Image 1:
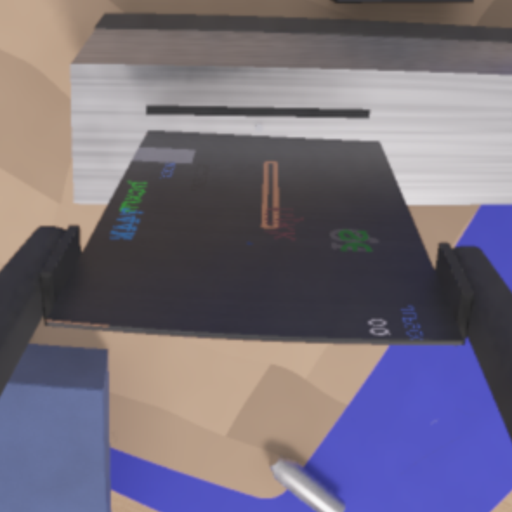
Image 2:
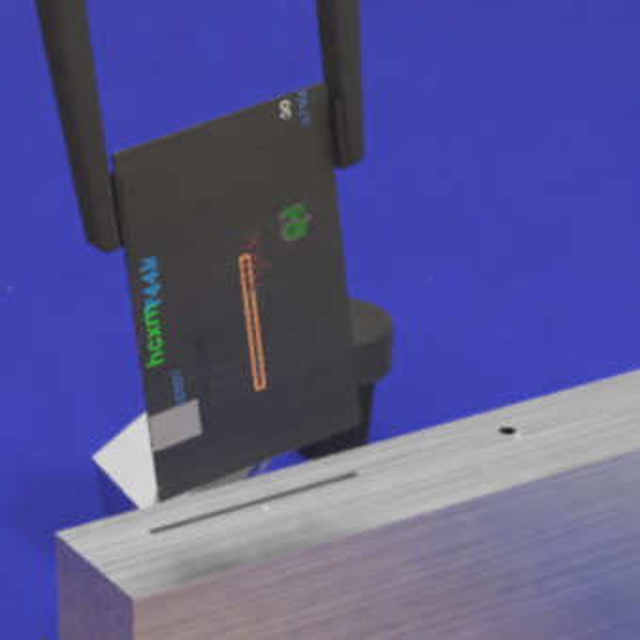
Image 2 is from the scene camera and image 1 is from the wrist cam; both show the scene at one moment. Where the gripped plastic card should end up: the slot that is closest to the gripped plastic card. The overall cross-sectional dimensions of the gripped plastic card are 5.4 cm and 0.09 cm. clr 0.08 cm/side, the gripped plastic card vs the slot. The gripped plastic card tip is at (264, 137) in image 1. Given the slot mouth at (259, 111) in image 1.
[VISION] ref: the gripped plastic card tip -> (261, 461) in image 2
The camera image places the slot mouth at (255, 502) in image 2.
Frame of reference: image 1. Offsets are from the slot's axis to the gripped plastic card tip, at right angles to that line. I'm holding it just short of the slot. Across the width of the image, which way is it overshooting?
To the left.
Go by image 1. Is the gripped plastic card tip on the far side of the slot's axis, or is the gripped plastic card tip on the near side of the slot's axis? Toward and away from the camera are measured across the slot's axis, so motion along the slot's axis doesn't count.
Far side
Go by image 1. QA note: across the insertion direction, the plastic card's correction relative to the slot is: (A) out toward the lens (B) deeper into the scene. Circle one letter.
A
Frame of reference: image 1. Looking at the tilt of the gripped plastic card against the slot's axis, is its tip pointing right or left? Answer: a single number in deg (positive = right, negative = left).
+6
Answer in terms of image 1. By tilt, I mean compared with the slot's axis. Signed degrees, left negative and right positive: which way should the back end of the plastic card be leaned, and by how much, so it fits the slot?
+6°
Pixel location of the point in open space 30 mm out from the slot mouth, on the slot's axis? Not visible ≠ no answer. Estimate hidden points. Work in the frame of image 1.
(273, 149)
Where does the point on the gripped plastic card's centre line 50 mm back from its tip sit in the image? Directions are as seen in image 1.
(259, 224)
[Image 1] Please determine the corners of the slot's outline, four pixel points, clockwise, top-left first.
(145, 104), (370, 109), (369, 118), (145, 115)
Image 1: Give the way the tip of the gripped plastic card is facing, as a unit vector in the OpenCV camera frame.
[0.00, -0.28, 0.96]
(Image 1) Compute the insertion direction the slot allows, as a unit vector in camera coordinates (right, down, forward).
[-0.12, -0.27, 0.95]
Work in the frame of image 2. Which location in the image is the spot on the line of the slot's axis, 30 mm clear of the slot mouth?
(254, 383)
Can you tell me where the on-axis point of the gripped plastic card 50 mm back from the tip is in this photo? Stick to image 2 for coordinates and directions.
(237, 265)
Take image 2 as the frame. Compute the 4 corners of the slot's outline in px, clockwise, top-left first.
(147, 530), (354, 471), (360, 475), (152, 534)
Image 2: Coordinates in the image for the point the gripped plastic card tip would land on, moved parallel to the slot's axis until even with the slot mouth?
(262, 507)
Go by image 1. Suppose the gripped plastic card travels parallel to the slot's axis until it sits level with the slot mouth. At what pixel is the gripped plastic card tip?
(259, 123)
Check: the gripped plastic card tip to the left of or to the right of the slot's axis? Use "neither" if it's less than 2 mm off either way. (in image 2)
neither
